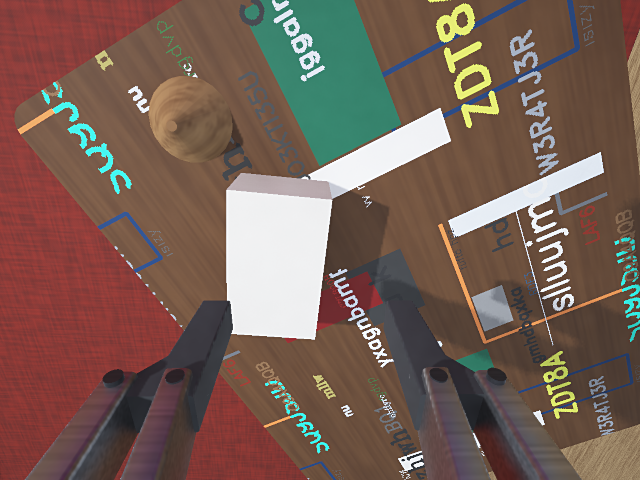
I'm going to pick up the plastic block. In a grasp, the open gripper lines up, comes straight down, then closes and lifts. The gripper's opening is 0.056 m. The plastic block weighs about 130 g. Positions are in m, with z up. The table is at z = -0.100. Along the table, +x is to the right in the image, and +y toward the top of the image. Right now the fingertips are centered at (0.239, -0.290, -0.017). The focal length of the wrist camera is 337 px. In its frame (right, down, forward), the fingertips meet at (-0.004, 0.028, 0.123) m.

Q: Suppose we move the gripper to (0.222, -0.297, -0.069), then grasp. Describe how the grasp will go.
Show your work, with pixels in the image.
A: Open fingertips: (222, 265) and (331, 265)
Their height above the table: 0.031 m
Way in: clear.
The fingers overlap it by 0.004 m from their tips.
Width at the pads: 0.048 m
Once gripped, the pads press on it about 5° from head-on.
Weight: about 130 g
Center of mass: (278, 256), 0.002 m horizontally from the middle of where it's gripped
The pads can hold that.
Answer: It's held firmly, and lifts cleanly.
